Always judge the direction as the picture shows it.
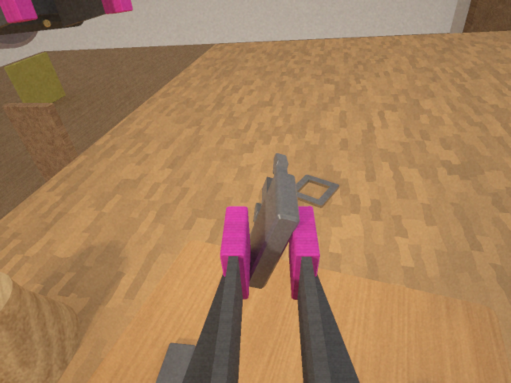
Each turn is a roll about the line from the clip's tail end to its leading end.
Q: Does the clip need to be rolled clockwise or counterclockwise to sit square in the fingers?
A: Counterclockwise
